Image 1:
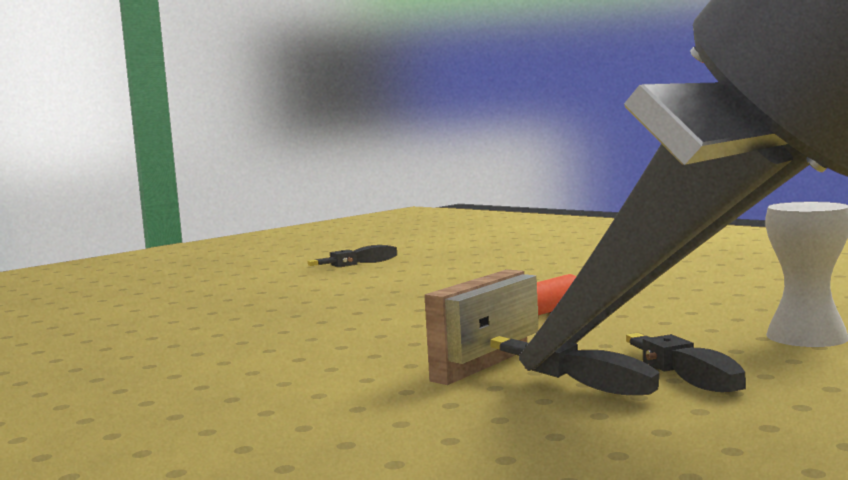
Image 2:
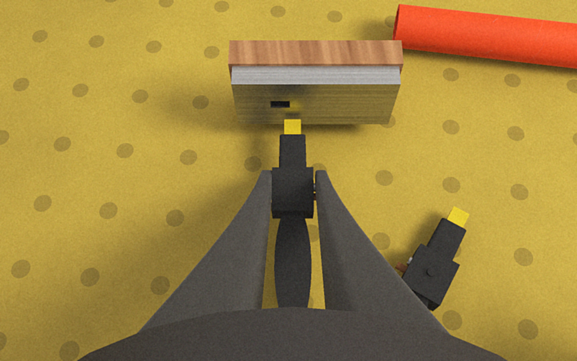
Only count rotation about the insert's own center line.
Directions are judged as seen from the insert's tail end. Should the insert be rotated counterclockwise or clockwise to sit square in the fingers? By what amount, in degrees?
0 degrees
